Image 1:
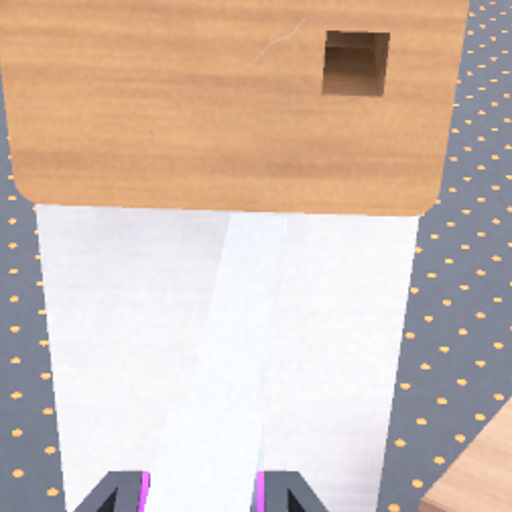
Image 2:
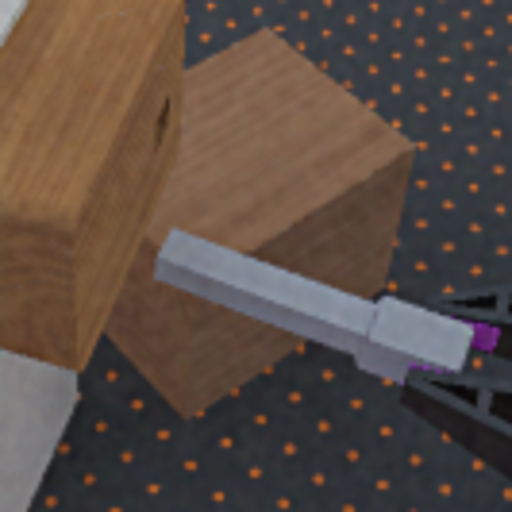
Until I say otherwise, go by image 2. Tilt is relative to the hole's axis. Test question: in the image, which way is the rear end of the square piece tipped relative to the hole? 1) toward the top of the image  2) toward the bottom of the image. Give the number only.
2
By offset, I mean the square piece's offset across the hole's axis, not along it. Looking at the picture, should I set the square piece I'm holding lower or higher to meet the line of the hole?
higher
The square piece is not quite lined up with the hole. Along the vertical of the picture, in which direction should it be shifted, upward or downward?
Upward
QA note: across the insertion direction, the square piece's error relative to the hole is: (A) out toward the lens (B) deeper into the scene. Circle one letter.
B
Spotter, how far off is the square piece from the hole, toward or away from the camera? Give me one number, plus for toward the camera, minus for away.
-11.0 mm
